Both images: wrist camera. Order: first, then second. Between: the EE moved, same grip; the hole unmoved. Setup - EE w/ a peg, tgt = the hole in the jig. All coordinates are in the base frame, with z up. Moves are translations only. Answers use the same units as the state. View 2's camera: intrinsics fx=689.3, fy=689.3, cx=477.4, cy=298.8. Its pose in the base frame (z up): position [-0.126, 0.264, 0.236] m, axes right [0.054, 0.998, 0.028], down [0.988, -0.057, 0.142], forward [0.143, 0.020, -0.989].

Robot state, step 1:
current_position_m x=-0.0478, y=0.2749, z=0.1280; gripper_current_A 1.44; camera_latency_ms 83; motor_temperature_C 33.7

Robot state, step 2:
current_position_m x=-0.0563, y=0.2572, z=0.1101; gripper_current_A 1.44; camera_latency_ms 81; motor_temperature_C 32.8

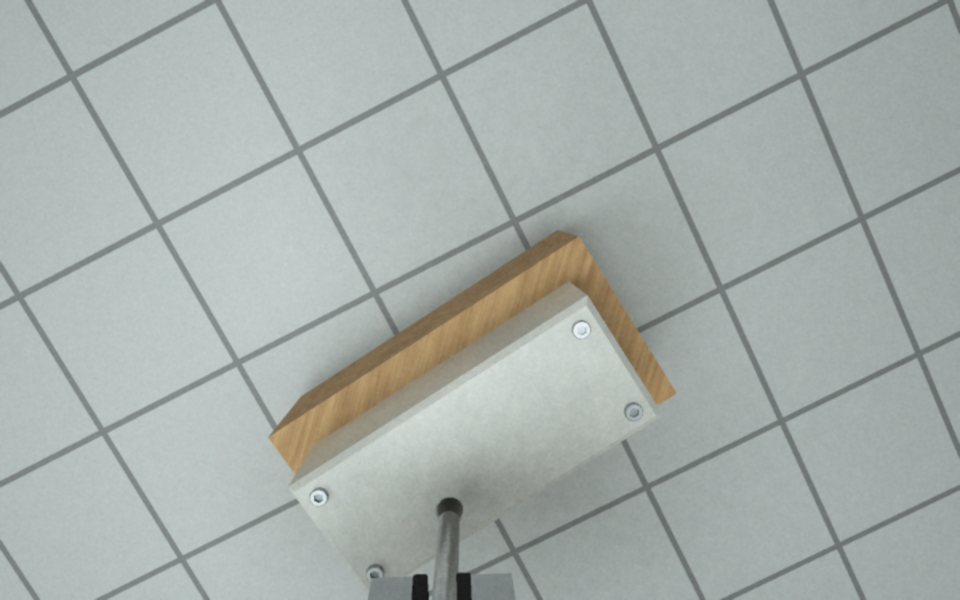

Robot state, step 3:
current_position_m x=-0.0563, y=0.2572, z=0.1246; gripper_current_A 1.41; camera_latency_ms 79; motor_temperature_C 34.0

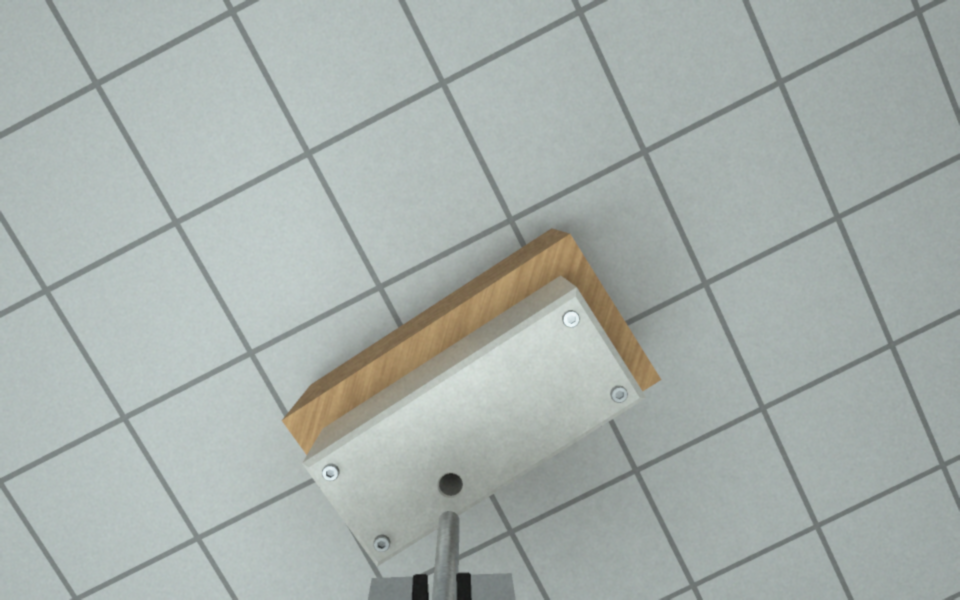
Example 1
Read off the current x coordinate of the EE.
-0.0563 m
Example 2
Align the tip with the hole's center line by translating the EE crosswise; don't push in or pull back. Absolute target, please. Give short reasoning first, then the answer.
Now at x=-0.0563, y=0.2572, z=0.1246
Move by x=0.0008, y=0.0001, z=0.0000
x: -0.0563 + 0.0008 = -0.0555
y: 0.2572 + 0.0001 = 0.2573
z: 0.1246 + 0.0000 = 0.1246
Answer: x=-0.0555, y=0.2573, z=0.1246
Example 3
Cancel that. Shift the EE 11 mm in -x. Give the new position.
x=-0.0673, y=0.2572, z=0.1246
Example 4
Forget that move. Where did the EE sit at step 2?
x=-0.0563, y=0.2572, z=0.1101
